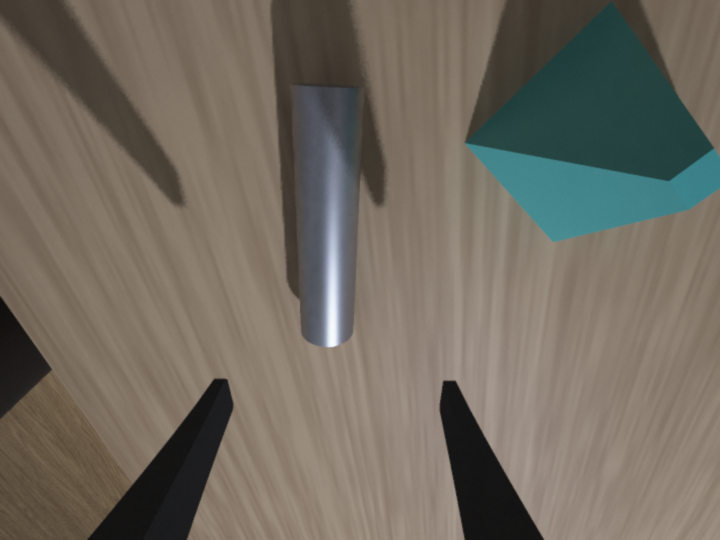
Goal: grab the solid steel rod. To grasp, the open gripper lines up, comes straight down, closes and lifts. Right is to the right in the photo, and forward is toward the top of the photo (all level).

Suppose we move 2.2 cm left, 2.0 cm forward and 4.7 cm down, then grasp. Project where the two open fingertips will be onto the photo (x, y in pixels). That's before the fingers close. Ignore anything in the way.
(207, 274) and (375, 275)

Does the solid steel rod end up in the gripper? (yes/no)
yes
